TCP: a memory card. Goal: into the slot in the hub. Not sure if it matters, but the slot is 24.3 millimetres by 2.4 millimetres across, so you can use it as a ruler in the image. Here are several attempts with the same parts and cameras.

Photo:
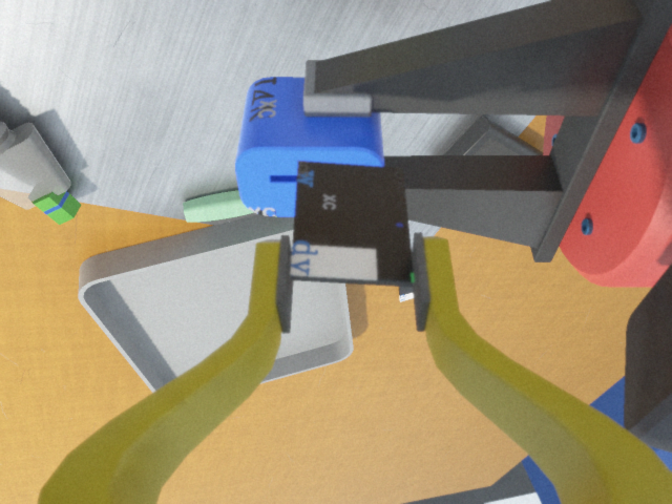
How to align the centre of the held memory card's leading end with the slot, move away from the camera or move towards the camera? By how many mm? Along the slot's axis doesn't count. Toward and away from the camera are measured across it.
13.1 mm away

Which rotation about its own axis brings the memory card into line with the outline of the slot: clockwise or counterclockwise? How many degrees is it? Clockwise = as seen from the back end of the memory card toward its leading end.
5° counterclockwise
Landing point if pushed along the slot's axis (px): (349, 140)

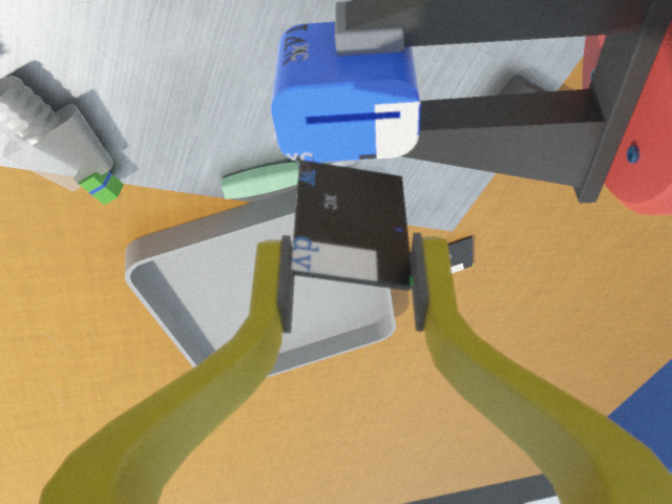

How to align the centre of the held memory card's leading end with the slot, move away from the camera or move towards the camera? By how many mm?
2.3 mm away

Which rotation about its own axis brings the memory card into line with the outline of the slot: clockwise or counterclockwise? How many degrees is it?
16° counterclockwise
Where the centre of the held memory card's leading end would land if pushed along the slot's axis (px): (349, 110)

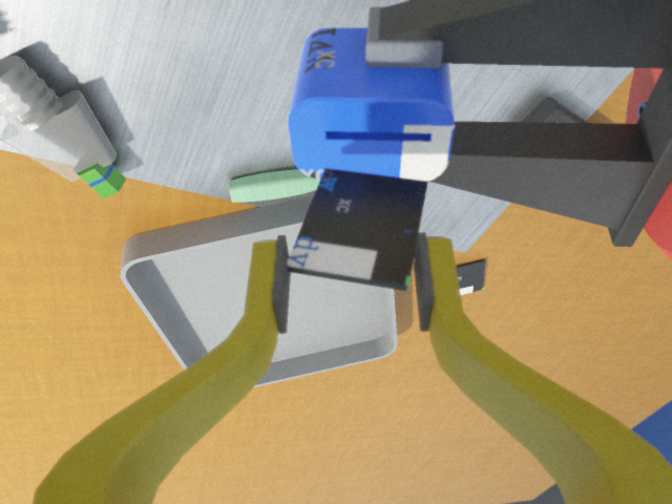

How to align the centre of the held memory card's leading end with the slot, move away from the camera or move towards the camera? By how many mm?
5.5 mm towards

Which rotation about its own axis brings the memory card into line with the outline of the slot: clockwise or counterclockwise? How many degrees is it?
0°
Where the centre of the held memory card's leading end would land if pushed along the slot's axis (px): (376, 154)

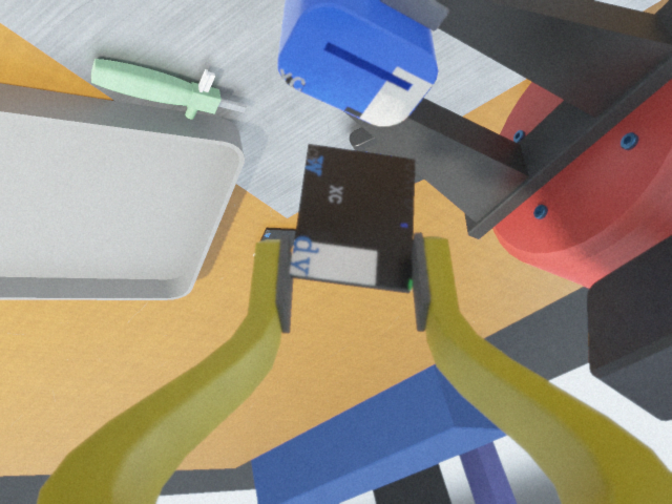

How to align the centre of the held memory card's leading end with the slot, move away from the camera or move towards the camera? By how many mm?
3.3 mm towards

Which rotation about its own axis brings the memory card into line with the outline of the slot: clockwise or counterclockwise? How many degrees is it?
21° clockwise
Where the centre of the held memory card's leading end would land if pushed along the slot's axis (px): (359, 79)

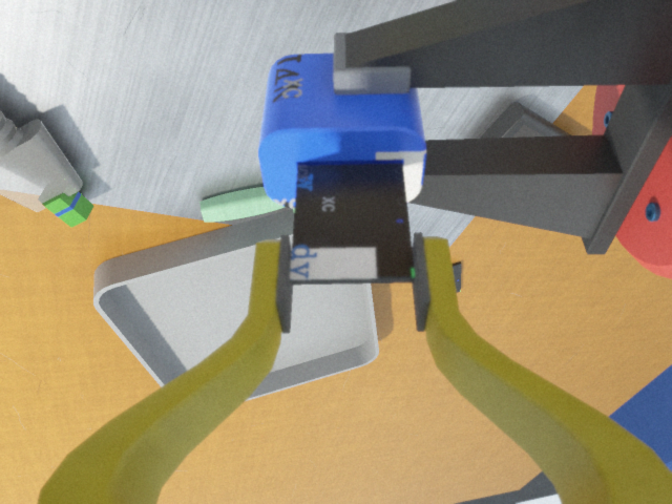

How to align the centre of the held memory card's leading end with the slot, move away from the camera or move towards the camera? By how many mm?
0.0 mm

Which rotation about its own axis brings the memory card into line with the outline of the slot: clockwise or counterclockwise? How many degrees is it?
0°
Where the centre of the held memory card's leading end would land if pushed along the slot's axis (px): (350, 164)

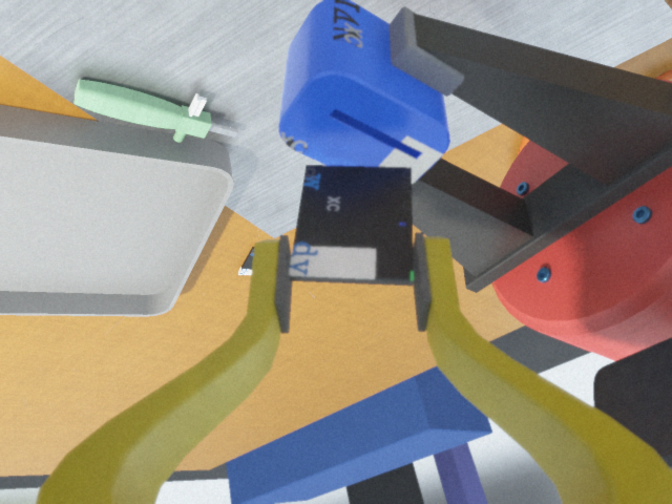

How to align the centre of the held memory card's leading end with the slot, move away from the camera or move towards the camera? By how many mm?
4.0 mm towards

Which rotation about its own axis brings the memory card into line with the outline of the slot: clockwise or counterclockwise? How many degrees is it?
33° clockwise
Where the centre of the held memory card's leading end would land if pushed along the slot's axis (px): (358, 148)

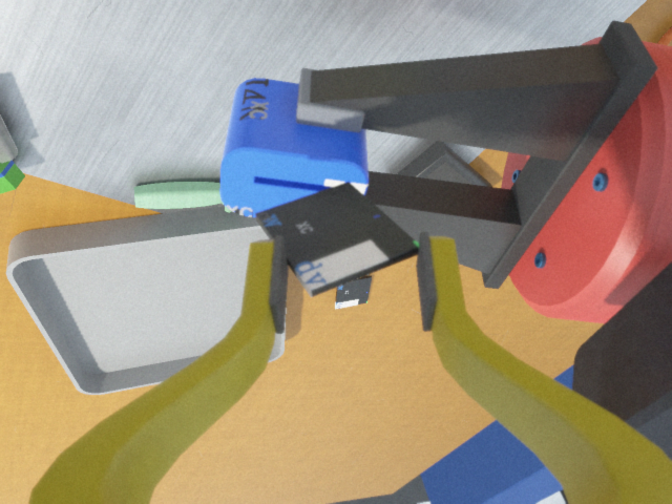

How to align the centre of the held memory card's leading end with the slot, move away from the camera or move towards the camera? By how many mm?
8.4 mm away

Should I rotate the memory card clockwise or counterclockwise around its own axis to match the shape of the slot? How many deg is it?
13° clockwise
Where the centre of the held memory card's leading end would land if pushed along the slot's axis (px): (305, 162)

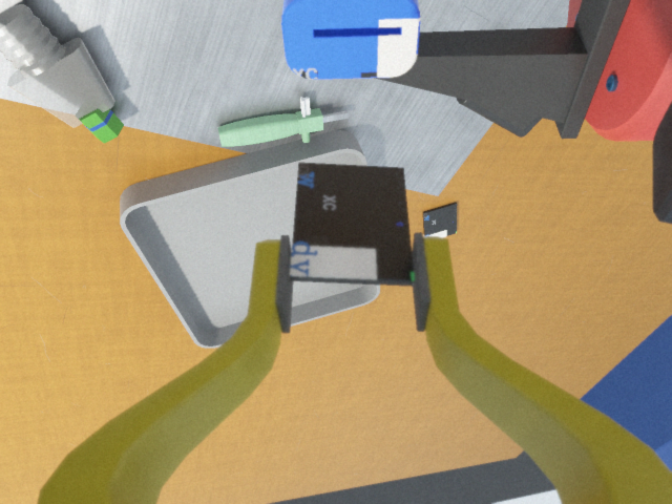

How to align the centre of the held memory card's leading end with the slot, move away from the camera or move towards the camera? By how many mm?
4.7 mm towards

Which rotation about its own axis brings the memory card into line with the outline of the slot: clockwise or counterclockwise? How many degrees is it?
5° counterclockwise
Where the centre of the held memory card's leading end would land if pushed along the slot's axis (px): (348, 48)
